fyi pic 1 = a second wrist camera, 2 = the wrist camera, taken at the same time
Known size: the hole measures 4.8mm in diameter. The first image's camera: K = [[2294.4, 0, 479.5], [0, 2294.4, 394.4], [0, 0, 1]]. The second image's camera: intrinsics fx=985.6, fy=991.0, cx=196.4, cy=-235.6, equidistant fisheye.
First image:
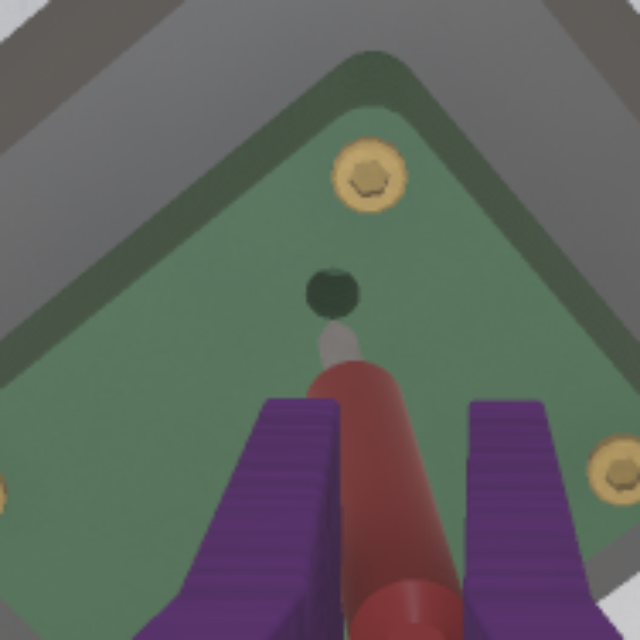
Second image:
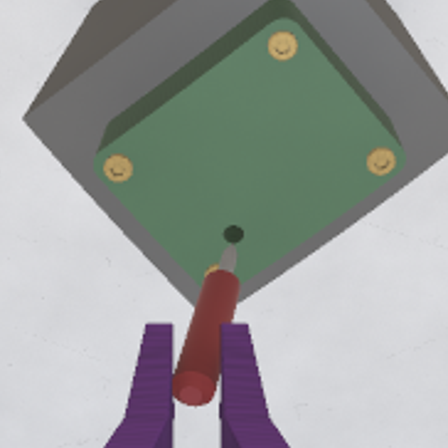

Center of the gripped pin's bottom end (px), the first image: x=332, y=322
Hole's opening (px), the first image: x=332, y=293
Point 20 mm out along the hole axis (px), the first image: x=326, y=373
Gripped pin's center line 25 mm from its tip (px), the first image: x=360, y=433
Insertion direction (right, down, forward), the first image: [-0.04, -0.36, 0.93]
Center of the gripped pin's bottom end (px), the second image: x=232, y=244
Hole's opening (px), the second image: x=233, y=234
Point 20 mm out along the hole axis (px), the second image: x=232, y=275
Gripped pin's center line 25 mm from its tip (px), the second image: x=218, y=298
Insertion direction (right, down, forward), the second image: [0.04, 0.01, 1.00]
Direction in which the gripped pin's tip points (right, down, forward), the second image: [0.15, 0.01, 0.99]
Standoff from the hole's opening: 6.3 mm
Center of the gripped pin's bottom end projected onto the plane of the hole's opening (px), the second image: x=232, y=232
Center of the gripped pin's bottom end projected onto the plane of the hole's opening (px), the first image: x=334, y=299
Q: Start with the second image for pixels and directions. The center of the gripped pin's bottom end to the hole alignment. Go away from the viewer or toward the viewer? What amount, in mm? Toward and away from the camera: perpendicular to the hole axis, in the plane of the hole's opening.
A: 0.5 mm away
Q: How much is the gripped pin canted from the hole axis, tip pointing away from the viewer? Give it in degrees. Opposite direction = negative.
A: 0
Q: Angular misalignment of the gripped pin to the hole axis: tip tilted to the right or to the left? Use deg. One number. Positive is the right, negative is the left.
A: 6
